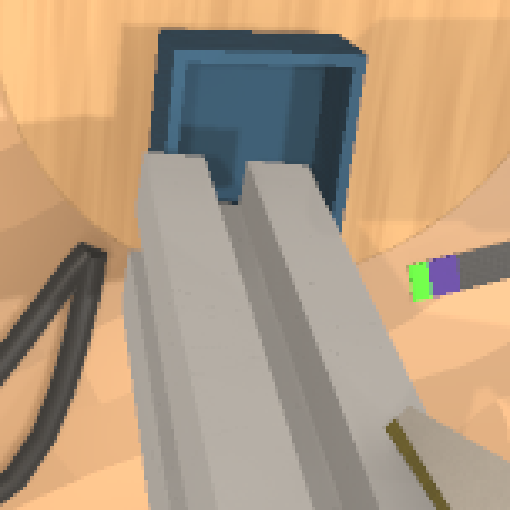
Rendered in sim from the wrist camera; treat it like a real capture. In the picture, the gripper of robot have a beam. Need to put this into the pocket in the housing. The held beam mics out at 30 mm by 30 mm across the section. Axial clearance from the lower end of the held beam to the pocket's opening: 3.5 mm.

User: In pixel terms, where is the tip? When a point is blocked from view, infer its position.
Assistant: (212, 236)

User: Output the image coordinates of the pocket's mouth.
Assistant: (260, 148)

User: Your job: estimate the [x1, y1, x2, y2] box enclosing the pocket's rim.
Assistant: [170, 62, 354, 230]

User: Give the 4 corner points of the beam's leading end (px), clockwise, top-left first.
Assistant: (143, 151), (307, 165), (276, 316), (121, 303)

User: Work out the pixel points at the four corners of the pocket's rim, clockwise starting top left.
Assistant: (186, 62), (354, 66), (330, 230), (170, 227)

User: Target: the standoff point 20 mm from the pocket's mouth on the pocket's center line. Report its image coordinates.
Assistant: (281, 176)

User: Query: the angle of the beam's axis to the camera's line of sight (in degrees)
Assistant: 22

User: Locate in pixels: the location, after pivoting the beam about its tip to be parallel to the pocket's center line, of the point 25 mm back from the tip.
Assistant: (235, 278)

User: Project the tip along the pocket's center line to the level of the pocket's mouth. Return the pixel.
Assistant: (209, 231)

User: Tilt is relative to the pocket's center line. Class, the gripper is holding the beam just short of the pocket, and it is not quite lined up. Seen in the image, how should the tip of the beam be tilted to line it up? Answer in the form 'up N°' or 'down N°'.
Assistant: down 4°

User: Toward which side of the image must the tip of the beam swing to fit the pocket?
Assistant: Left

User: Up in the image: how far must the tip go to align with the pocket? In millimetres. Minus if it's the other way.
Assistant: 16

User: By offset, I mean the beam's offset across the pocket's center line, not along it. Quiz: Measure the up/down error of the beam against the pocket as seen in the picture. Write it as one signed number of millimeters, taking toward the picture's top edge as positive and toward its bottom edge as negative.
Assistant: -16 mm

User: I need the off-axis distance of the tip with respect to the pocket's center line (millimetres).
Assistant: 18
